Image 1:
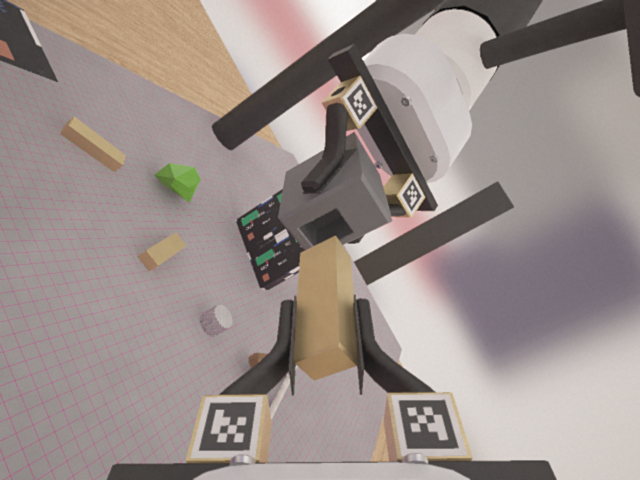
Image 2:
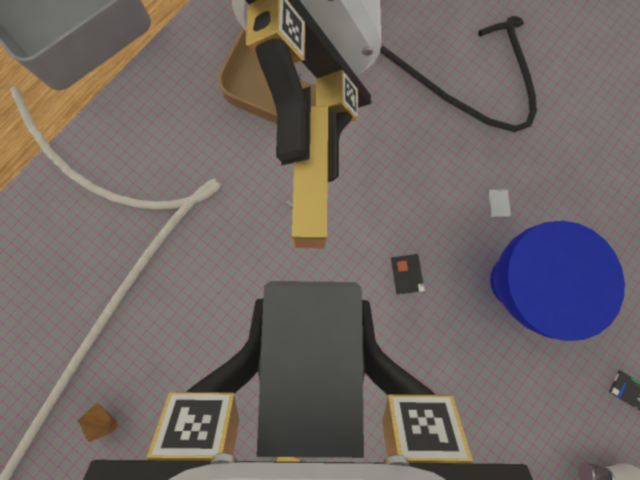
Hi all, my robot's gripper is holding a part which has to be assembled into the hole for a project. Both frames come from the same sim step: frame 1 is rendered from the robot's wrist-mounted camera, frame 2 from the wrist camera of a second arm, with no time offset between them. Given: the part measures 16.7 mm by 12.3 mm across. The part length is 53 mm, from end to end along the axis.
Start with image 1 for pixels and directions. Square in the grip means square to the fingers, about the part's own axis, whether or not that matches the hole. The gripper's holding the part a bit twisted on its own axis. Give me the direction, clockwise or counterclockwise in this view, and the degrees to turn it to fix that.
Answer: Clockwise, 31°
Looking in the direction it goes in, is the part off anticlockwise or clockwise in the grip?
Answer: anticlockwise
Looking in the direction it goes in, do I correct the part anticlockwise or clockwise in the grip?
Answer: clockwise
